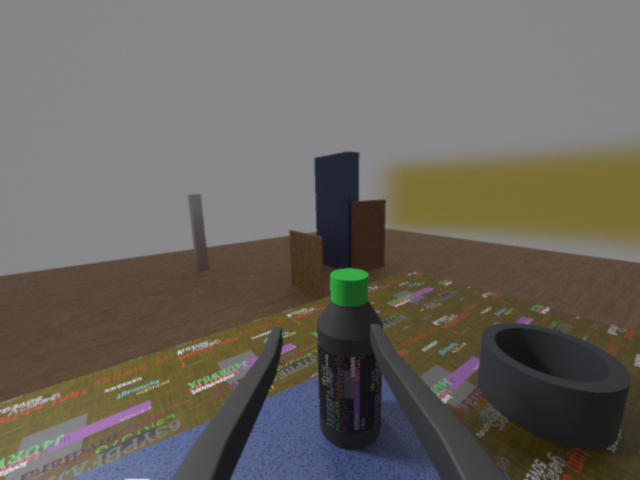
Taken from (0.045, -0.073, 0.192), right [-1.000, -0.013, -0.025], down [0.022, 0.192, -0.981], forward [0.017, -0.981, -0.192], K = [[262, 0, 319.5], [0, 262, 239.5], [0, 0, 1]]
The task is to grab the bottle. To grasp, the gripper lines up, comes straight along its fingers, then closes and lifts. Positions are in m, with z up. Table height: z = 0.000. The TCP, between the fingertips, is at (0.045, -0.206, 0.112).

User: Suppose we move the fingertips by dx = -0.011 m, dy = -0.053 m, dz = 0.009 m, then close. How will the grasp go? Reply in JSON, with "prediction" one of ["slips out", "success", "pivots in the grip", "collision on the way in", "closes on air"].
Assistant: {"prediction": "success"}
